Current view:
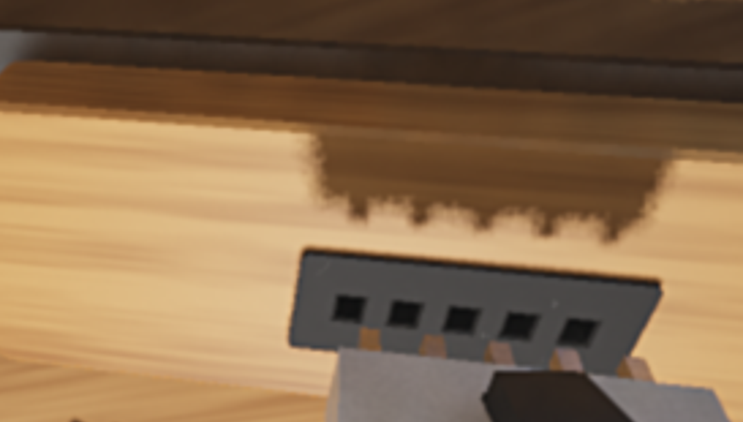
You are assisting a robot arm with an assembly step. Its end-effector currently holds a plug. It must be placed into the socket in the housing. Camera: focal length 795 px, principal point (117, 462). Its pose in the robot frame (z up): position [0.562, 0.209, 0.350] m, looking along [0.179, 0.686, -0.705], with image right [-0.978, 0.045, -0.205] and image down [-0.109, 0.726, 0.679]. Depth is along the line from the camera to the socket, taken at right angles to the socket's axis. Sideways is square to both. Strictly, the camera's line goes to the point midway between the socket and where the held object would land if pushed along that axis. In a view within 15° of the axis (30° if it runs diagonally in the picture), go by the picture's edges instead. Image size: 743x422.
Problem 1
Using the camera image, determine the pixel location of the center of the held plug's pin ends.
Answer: (496, 350)
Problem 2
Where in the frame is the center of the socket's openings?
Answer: (461, 320)
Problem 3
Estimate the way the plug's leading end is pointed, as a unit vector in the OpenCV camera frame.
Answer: [0.20, -0.68, 0.71]
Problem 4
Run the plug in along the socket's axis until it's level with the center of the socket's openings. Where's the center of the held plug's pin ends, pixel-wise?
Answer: (482, 291)
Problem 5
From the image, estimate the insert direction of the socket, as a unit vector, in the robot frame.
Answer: [0.00, 0.00, -1.00]
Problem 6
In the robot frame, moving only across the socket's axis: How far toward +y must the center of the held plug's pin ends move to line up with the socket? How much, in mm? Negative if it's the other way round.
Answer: 5.1
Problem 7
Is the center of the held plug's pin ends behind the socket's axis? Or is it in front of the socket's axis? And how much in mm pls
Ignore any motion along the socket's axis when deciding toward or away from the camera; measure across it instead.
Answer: In front, 4.0 mm
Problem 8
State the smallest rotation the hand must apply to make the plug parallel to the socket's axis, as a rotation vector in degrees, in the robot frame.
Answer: [0, 0, 0]
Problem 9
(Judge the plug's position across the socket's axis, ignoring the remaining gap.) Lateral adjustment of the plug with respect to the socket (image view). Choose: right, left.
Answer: Left
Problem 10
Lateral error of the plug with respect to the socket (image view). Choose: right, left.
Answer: Right
